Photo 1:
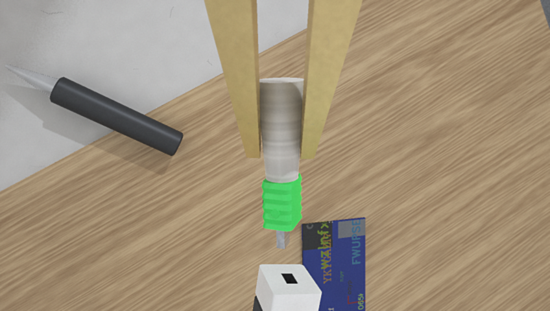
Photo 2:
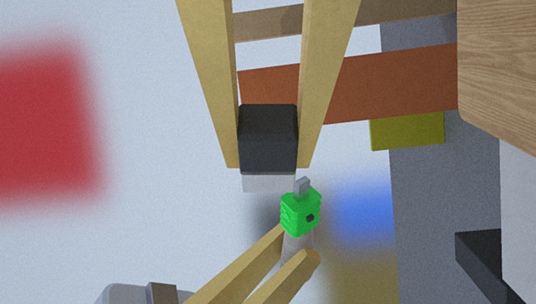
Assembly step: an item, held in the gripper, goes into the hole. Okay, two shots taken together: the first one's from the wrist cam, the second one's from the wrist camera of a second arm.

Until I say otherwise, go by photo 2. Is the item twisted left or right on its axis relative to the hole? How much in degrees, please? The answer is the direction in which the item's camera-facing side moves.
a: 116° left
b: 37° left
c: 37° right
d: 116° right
c
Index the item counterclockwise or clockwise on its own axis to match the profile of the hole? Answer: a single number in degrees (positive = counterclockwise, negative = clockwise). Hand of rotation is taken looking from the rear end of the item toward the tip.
37
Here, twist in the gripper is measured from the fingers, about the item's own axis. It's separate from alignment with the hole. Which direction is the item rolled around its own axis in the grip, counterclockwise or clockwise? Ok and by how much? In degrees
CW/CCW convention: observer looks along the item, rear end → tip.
Clockwise, 20°
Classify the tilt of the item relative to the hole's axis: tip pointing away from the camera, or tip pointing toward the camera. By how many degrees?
Away, 10°
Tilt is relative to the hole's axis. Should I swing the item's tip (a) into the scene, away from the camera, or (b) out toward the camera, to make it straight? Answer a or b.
b
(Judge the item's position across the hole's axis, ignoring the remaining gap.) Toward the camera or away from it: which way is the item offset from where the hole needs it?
Away
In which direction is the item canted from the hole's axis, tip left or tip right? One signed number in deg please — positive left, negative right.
1
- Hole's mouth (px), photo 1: (289, 278)
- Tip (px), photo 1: (283, 245)
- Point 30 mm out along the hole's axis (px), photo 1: (307, 173)
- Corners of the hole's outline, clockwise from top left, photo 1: (281, 273), (291, 273), (297, 283), (287, 283)
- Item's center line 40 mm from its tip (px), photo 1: (280, 110)
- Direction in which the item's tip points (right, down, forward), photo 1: [0.02, 0.96, 0.27]
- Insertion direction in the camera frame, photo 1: [-0.15, 0.96, 0.22]
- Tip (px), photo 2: (302, 180)
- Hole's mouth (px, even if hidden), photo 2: (267, 173)
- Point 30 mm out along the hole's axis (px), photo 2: (267, 223)
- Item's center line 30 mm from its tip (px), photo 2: (298, 240)
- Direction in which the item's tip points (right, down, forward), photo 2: [0.00, -0.76, -0.65]
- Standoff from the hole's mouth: 5 mm
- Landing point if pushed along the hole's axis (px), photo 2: (303, 171)
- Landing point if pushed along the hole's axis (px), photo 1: (280, 259)
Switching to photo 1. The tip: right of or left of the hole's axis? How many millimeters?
Left, 3 mm
